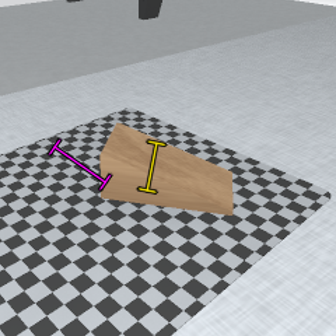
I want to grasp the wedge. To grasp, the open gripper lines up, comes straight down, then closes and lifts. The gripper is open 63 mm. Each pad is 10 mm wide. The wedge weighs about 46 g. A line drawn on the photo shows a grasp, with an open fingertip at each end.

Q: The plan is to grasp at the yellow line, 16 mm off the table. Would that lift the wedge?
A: Yes
